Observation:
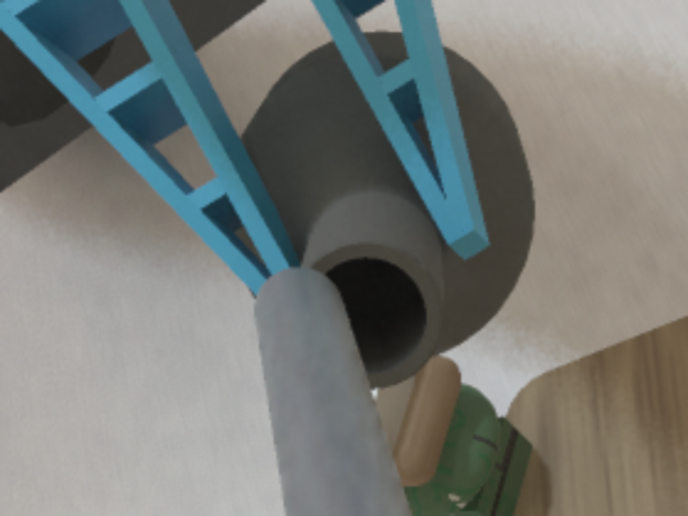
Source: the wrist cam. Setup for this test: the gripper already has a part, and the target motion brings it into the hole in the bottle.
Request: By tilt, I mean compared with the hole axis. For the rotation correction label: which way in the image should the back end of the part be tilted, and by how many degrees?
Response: Left, 7°
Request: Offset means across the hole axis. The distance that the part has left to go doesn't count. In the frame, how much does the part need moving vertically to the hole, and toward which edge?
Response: 1.7 mm, toward the bottom edge
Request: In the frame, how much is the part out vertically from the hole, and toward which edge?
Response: 1.7 mm, toward the top edge
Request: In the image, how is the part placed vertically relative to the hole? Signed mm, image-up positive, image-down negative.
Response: +1.7 mm
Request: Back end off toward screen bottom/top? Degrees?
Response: Toward screen bottom, 2°
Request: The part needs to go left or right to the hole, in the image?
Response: Right
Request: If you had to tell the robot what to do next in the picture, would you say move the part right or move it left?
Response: I'd say move it right.
